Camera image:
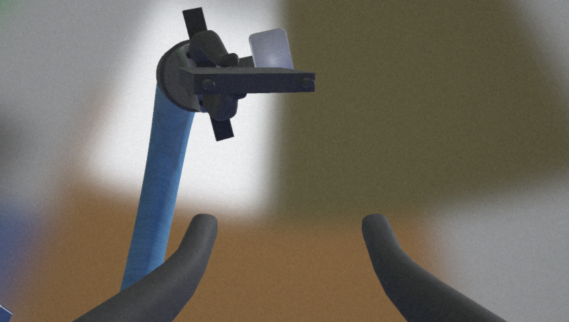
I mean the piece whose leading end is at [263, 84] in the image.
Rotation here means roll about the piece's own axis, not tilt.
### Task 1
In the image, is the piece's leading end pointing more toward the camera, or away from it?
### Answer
Toward
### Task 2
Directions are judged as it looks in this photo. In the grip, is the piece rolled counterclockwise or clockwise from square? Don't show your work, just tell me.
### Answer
Clockwise
